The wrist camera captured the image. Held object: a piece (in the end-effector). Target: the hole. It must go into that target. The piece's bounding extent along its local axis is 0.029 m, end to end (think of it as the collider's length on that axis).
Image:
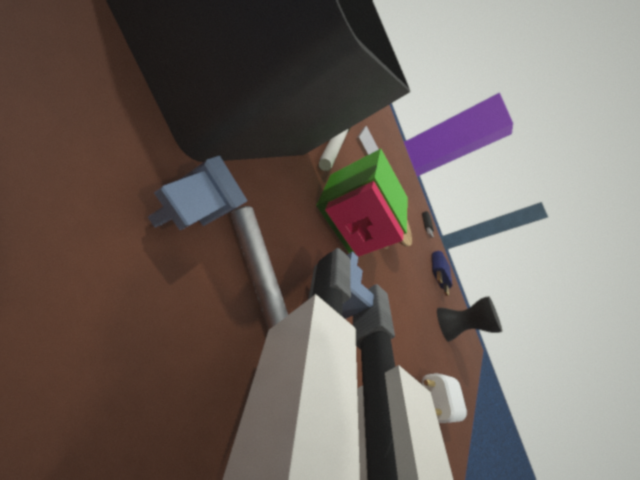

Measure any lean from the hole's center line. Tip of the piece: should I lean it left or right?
Right.
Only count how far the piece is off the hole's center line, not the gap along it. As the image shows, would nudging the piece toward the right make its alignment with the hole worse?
No
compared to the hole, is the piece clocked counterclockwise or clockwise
counterclockwise
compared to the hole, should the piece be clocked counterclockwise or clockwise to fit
clockwise
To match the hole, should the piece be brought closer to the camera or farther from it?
Closer
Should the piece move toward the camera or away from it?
toward
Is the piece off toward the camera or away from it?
away
